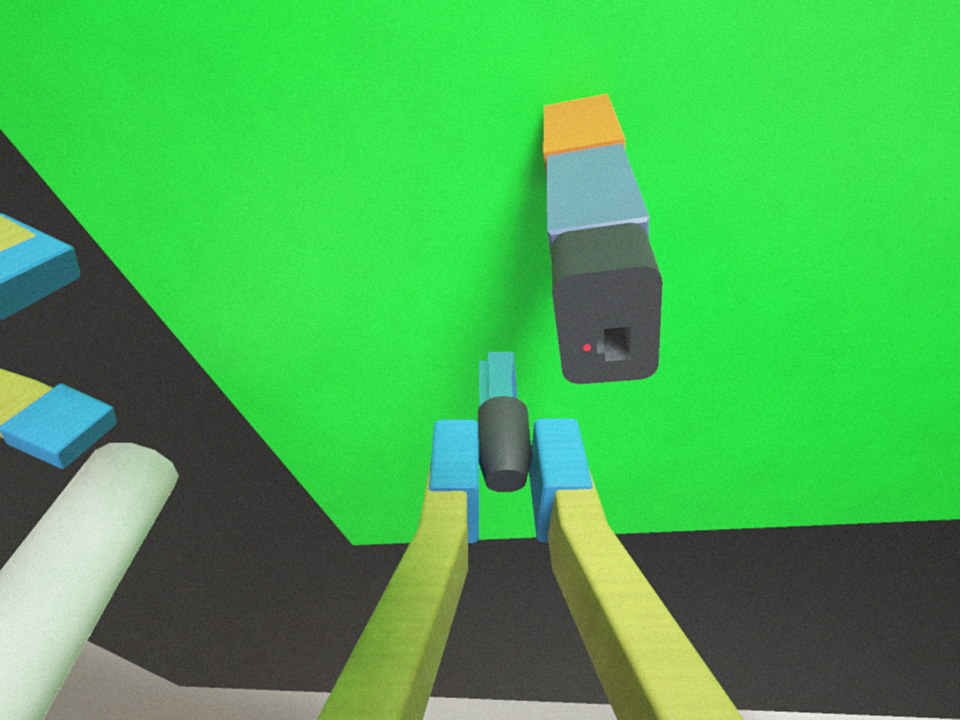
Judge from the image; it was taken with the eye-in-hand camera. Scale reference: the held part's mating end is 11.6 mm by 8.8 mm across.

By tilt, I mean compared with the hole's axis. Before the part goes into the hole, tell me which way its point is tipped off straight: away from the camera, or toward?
Toward
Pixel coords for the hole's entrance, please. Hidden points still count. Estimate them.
[617, 344]
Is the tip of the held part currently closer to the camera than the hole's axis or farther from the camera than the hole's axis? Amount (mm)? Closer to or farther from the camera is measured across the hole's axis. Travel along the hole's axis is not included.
closer, 6 mm
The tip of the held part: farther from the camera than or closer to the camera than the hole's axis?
closer
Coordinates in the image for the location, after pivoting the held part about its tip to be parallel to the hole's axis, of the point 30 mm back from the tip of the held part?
[490, 458]
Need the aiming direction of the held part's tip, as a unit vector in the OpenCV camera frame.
[-0.01, -0.74, 0.67]
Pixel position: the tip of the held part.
[500, 366]
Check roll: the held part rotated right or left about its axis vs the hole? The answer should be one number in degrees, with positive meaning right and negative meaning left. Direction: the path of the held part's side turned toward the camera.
+12
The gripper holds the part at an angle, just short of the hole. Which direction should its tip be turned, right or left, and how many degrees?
Right, 5 degrees
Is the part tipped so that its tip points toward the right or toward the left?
Its tip points toward the left.
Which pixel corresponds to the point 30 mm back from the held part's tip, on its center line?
[505, 467]
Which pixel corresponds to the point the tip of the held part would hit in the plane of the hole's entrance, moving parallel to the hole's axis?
[503, 332]
